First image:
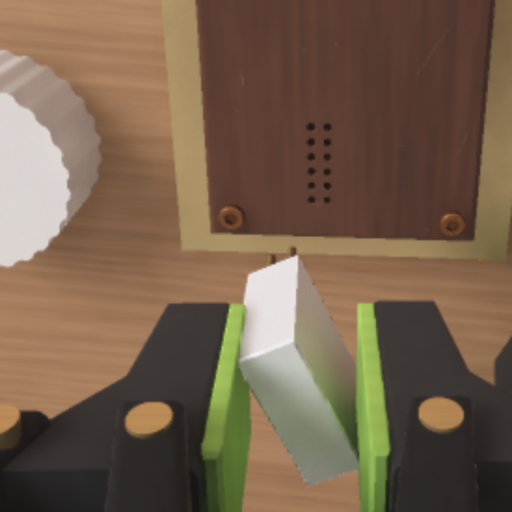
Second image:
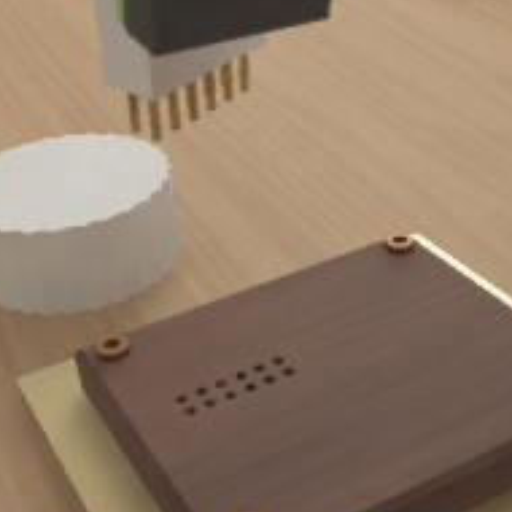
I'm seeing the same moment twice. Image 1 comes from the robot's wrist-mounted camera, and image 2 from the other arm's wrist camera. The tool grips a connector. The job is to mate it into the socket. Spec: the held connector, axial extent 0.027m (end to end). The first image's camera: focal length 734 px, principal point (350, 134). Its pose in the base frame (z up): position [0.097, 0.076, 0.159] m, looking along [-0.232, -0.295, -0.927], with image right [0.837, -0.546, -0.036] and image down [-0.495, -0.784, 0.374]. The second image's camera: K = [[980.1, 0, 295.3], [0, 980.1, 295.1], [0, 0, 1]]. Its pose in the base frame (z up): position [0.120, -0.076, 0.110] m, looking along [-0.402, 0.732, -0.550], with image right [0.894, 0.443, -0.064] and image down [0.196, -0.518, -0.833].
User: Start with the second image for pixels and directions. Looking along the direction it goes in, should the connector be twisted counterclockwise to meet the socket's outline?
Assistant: No.
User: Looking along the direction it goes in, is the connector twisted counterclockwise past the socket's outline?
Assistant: Yes.
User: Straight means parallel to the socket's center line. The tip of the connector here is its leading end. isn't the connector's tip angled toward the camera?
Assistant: no
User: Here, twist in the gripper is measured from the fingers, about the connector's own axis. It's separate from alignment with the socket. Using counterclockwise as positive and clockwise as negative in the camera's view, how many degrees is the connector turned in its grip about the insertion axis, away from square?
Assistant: +24°
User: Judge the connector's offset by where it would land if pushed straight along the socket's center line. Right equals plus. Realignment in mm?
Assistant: 1.1 mm
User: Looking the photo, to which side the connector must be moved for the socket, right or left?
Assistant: Right
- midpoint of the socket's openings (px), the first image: (319, 164)
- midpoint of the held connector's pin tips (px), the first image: (305, 298)
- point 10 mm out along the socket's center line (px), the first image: (315, 184)
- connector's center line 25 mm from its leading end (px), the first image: (301, 408)
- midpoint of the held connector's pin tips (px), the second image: (192, 110)
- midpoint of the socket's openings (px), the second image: (235, 385)
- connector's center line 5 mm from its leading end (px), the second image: (189, 74)
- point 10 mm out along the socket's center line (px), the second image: (228, 334)
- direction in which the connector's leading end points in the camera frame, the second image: [0.01, 0.80, 0.59]
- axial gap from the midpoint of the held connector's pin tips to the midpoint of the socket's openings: 47.7 mm
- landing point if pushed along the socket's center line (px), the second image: (229, 393)
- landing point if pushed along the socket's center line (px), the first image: (325, 171)
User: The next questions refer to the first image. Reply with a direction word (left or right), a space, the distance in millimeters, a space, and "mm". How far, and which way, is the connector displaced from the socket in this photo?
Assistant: right 1.5 mm
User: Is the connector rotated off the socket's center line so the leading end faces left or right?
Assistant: left
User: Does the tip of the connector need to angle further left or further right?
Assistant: Further right
